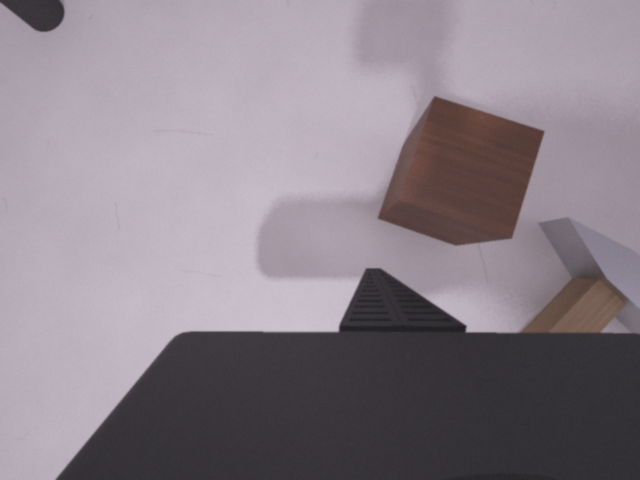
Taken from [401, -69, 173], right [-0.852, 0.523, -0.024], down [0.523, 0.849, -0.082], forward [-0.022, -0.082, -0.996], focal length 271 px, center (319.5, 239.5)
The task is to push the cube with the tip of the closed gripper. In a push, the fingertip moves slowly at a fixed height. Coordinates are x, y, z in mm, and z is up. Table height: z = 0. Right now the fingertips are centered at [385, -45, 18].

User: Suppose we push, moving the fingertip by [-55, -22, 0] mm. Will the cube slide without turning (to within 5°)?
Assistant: Yes
